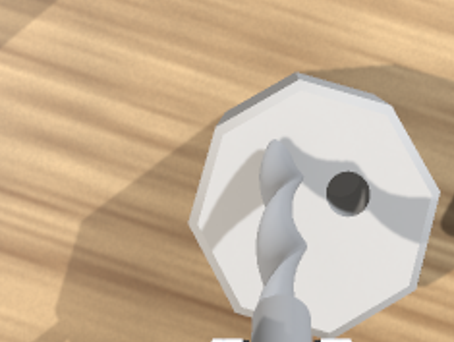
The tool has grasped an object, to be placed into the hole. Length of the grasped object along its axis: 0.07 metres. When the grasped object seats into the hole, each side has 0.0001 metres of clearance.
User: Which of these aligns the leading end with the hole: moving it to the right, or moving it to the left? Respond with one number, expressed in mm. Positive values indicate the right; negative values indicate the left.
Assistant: 11.2

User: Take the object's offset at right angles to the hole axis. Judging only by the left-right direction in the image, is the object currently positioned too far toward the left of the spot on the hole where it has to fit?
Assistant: Yes

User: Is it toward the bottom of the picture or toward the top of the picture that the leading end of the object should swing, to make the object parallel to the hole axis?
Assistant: Down

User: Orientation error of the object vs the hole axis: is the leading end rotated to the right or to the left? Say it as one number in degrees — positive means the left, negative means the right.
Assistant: 0

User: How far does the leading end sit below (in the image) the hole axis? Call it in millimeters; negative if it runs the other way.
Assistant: -6.3

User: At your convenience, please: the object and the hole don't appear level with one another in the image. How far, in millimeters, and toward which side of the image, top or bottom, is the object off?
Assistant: Toward the top, 6.3 mm
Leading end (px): [281, 157]
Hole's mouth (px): [348, 194]
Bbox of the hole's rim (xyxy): [326, 171, 370, 216]
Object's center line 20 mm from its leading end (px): [281, 227]
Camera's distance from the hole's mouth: 15.0 cm
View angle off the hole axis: 11°
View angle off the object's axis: 29°
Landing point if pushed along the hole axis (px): [281, 156]
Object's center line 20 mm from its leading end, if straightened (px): [282, 177]
